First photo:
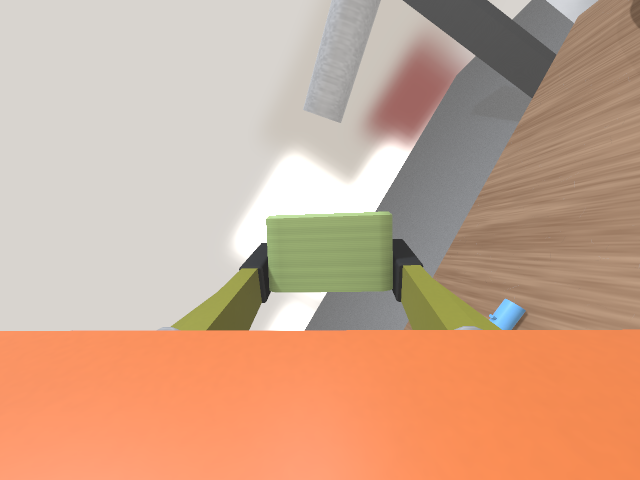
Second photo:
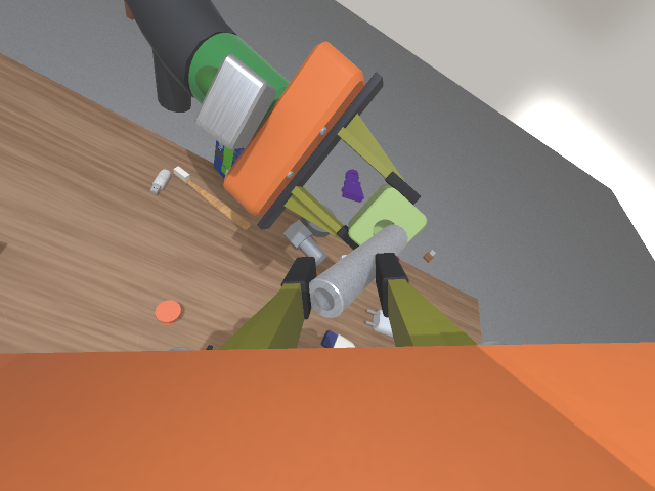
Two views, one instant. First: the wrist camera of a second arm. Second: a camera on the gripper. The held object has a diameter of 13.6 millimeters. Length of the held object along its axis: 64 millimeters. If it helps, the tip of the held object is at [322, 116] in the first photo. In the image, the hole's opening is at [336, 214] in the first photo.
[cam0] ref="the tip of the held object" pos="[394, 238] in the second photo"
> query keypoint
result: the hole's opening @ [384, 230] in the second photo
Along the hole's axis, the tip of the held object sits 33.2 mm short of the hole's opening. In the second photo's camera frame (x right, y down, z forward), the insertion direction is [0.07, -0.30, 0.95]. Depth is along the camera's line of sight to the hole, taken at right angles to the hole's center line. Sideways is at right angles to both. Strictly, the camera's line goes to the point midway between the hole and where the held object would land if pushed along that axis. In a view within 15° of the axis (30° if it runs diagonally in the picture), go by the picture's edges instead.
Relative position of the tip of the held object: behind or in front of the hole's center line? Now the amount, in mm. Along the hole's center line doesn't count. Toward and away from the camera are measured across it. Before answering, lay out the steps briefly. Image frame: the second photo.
The second photo: leading end at [394, 238], hole at [384, 230]
The first photo: leading end at [322, 116], hole at [336, 214]
Let g be the gap along the axis, d the offset away from the second photo's camera, and s the offset to the right in the second photo
s ≈ 2.6 mm
In the second photo it looks 5.2 mm out along the axis: 0.28 g + 0.96 d - 0.03 s = 5.2
In the first photo it looks 33.3 mm out along the axis: 1.0 g - 0.02 d - 0.01 s = 33.3
Solving: g = 33.2 mm, d = -4.2 mm
Final answer: 4.2 mm in front
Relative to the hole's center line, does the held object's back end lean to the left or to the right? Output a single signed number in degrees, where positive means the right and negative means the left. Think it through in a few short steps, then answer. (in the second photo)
Leading end at [394, 238]
50 mm back along its center line: [344, 280]
If it were straight, that would be at [419, 281]
The difference has a component of 66.5 px to the left
At about 3.02 px/mm, that's 66.5 / 3.02 = 22.0 mm
Its back end leans asin(22.0 / 50) = 26° that way, so its leading end points to the right
Final answer: -26
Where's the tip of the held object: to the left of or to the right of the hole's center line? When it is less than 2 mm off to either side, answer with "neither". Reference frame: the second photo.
Right
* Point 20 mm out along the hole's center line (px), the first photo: [334, 157]
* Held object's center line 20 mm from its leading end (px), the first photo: [342, 48]
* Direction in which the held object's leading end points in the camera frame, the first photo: [-0.30, 0.86, 0.41]
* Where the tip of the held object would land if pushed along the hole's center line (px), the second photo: [385, 222]
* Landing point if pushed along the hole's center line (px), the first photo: [325, 214]
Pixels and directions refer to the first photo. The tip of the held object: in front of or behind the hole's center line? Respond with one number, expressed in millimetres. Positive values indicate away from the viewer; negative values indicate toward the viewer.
-3.2
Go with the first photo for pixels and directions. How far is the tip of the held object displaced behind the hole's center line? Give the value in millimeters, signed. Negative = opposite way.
-3.2
